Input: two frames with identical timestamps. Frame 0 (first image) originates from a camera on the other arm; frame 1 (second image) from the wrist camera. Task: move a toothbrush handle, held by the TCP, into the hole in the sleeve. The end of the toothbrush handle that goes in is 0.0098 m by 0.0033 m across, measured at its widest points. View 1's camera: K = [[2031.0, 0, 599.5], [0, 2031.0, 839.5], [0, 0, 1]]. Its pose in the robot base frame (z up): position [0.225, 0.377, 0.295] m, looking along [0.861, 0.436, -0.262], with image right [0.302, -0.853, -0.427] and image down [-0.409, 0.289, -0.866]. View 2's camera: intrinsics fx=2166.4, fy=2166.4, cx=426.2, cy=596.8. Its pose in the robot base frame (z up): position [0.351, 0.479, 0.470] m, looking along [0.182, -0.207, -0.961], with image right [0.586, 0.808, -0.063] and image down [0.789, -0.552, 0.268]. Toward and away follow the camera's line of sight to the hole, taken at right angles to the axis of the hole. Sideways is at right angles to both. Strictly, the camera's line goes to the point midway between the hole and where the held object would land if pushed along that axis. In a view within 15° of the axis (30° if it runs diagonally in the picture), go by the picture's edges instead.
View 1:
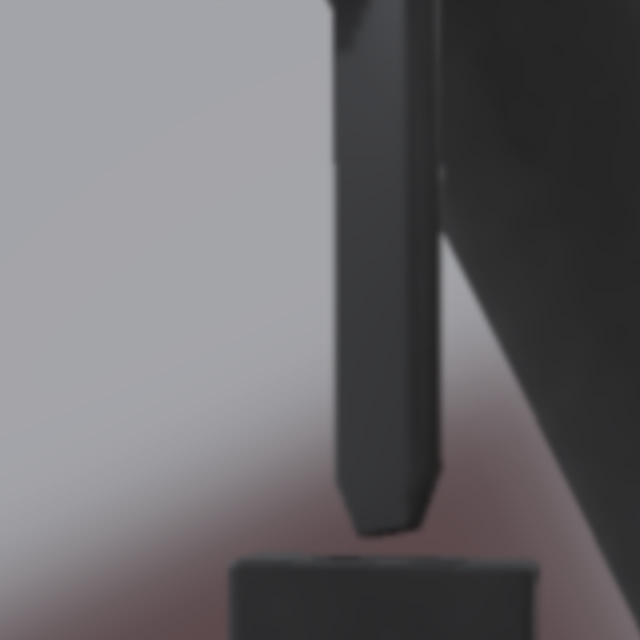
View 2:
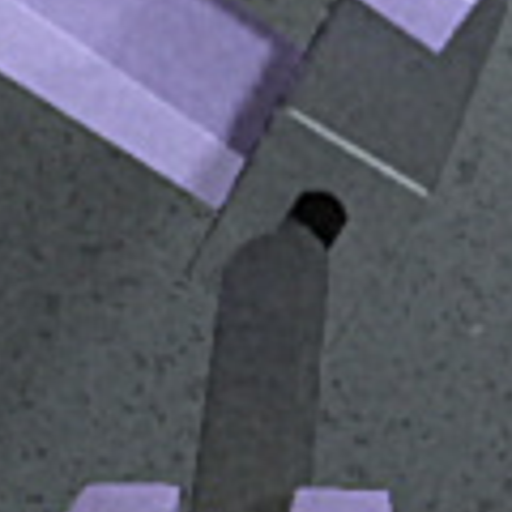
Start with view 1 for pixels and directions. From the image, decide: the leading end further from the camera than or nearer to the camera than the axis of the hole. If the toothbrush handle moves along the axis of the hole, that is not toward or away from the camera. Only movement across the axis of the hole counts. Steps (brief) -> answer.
View 1: leading end at (388, 532), hole at (390, 559)
View 2: leading end at (278, 240), hole at (303, 239)
Let g be the gap along the axis, d the offset away from view 1's camera, and s the offset to the right in view 1
s ≈ -0.1 mm
In view 1 it looks 1.9 mm out along the axis: 1.0 g + 0.04 d = 1.9
In view 2 it looks -1.9 mm across the axis (right is positive): 1.0 d = -1.9
Solving: g = 2.0 mm, d = -1.9 mm
=> nearer

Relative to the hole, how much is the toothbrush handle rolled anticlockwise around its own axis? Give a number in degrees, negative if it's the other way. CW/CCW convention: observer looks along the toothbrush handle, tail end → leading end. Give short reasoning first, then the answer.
Across its leading end, its midline runs from (378, 530) to (398, 534)
Matched to the hole, that would run from (387, 530) to (389, 535)
So it's rolled about 42° clockwise
=> -42

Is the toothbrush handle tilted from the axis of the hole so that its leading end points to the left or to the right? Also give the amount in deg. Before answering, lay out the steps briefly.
Leading end at (388, 532)
30 mm back along its center line: (386, 114)
If it were straight, that would be at (391, 89)
The difference has a component of 5.4 px to the left
At about 14.38 px/mm, that's 5.4 / 14.38 = 0.4 mm
Its tail end leans asin(0.4 / 30) = 1° that way, so its leading end points to the right
=> 1 deg right

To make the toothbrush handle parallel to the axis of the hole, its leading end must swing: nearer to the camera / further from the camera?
further

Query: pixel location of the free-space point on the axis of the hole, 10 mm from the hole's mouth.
(391, 417)

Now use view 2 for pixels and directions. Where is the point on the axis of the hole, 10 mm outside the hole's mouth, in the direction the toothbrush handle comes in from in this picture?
(273, 302)

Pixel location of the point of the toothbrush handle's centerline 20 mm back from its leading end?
(262, 391)

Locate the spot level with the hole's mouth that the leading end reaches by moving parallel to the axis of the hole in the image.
(284, 228)

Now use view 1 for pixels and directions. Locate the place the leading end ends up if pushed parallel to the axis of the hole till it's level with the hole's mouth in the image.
(388, 560)

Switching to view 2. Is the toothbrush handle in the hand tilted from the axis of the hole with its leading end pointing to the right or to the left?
left
